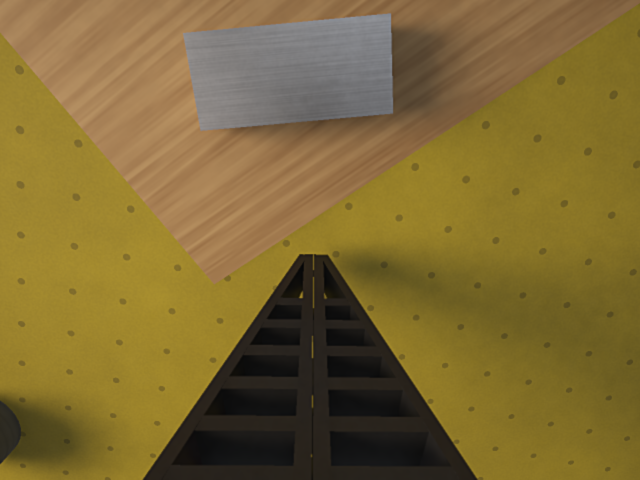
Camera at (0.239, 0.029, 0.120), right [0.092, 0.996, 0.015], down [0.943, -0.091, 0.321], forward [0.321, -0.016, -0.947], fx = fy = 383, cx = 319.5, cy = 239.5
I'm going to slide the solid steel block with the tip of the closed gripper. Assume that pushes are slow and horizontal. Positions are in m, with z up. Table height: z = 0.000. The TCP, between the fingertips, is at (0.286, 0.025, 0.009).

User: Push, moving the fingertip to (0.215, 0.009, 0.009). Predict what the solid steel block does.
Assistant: It slides, and turns clockwise by about 55° (seen from above).

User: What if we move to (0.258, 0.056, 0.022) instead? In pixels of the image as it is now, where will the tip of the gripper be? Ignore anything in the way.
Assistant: (423, 177)
